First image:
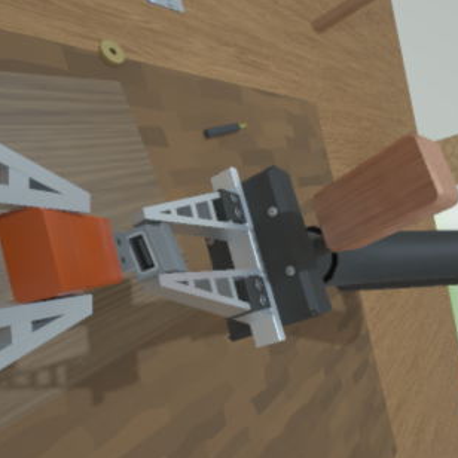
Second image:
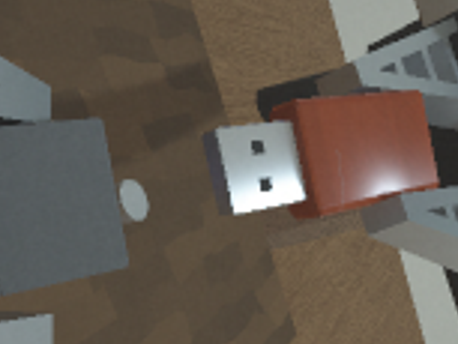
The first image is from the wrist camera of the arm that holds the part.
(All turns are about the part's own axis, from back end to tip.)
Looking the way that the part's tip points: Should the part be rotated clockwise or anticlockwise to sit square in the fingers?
clockwise

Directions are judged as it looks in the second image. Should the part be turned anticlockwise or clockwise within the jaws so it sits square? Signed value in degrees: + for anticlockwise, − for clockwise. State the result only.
12

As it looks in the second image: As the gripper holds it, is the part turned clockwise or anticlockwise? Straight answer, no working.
clockwise

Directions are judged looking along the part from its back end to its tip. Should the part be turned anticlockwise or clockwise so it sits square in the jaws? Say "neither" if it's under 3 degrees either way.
clockwise
